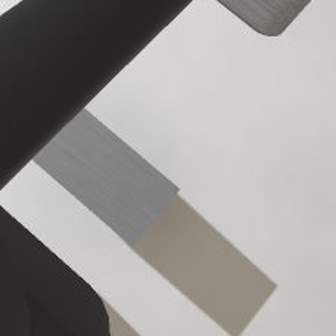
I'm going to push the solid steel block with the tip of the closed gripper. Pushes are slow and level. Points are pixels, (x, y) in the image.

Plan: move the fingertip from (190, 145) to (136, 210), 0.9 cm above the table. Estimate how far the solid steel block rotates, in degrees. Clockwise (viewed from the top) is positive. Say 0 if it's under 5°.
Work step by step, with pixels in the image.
In the image, it goes mostly down.
The center of mass is at (102, 170).
The push's line passes right of the center of mass.
Pushing down, right of the center of mass, turns it clockwise.
Answer: 33
